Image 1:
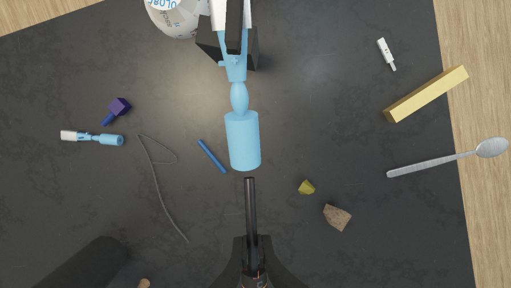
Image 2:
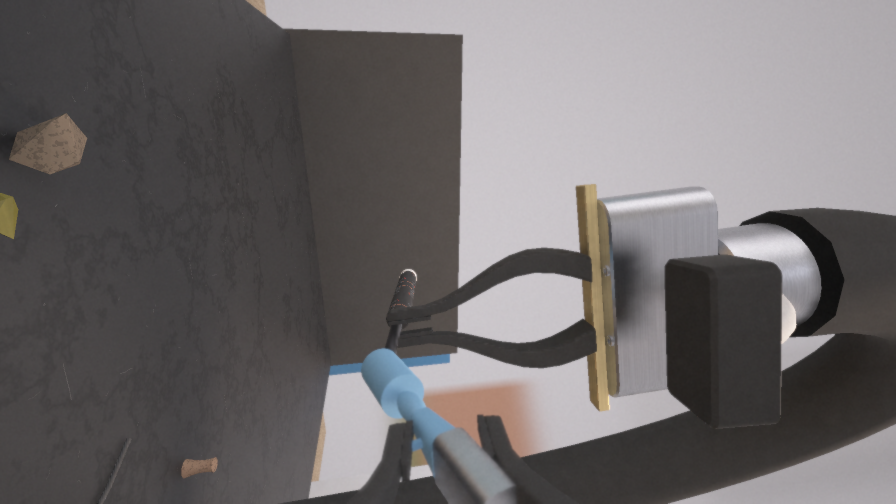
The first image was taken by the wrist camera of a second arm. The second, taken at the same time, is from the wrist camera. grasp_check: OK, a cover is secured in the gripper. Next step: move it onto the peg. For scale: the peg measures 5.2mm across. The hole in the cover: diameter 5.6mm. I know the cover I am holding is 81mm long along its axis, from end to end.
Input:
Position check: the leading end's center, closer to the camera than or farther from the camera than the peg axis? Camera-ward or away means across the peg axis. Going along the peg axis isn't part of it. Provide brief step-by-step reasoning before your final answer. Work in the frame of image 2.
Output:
Image 2: leading end at (380, 367), peg at (389, 355)
Image 1: leading end at (245, 163), peg at (249, 177)
Let g be the gap along the axis, d the offset away from image 2's camera, and s the offset to the right in image 2
s ≈ -2.2 mm
In image 2 it looks 4.8 mm out along the axis: 0.41 g + 0.91 d + 0.02 s = 4.8
In image 1 it looks 7.1 mm out along the axis: 0.98 g + 0.07 d - 0.17 s = 7.1
Solving: g = 6.7 mm, d = 2.3 mm
So: Farther
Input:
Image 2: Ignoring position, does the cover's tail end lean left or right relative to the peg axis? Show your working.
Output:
Leading end at (380, 367)
50 mm back along its center line: (436, 439)
If it were straight, that would be at (355, 455)
The difference has a component of 75.4 px right
At about 3.8 px/mm, that's 75.4 / 3.8 = 19.8 mm
Its tail end leans asin(19.8 / 50) = 23° that way, so its leading end points left
So: Right
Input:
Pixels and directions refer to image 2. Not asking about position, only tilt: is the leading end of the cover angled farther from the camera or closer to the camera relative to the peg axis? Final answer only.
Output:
Farther
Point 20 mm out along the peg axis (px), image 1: (246, 135)
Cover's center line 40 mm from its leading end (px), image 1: (237, 79)
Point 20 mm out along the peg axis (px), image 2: (383, 380)
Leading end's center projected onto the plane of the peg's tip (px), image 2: (382, 359)
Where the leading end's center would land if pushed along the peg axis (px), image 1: (246, 176)
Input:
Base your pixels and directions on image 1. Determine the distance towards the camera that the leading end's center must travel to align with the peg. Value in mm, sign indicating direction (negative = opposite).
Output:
2.9
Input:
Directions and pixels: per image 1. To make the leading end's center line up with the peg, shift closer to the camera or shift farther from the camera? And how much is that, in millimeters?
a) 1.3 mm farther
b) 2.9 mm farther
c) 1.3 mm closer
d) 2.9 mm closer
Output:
d
